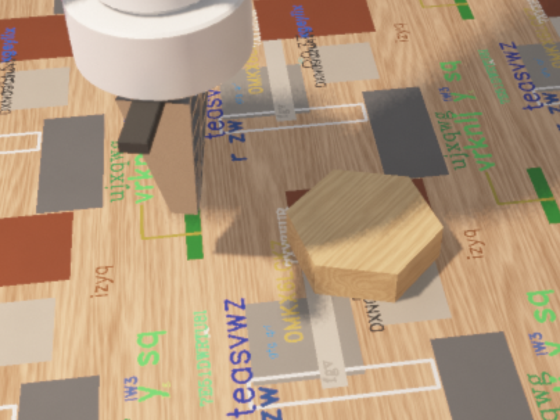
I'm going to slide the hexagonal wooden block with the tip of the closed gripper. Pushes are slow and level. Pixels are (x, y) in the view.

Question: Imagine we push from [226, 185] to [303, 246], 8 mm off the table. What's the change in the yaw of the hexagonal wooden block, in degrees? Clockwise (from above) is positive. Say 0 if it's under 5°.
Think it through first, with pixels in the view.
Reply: In the view, it goes mostly right.
The center of mass is at [363, 233]. Projected to the push's height, it's at [362, 237].
The push's line passes below the center of mass.
Pushing right, below the center of mass, turns it counterclockwise.
Answer: -21
